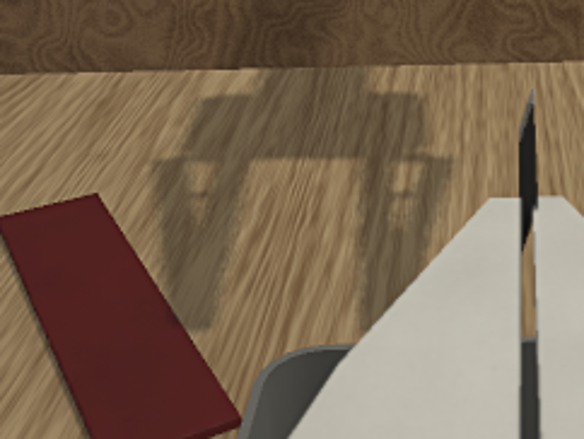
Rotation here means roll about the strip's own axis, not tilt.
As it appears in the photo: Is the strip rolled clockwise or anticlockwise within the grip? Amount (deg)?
clockwise, 18.7°
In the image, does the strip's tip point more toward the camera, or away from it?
away
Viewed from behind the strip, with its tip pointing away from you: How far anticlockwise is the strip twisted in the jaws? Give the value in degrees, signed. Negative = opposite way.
-18.7
